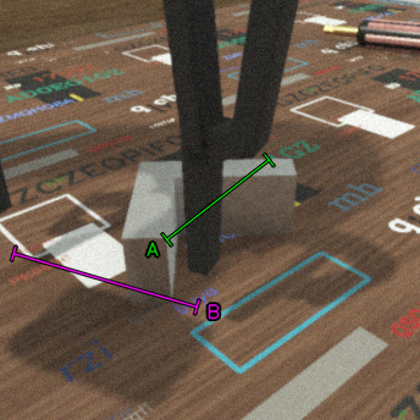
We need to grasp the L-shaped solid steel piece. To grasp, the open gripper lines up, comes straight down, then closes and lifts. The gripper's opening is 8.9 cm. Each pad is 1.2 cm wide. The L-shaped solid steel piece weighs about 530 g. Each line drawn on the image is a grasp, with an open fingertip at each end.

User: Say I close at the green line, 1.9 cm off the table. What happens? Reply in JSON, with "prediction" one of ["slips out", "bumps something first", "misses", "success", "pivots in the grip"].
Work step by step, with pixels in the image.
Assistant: Open fingertips: [166, 239] and [269, 160]
Way in: a finger hits the L-shaped solid steel piece at [168, 224].
Answer: {"prediction": "bumps something first"}
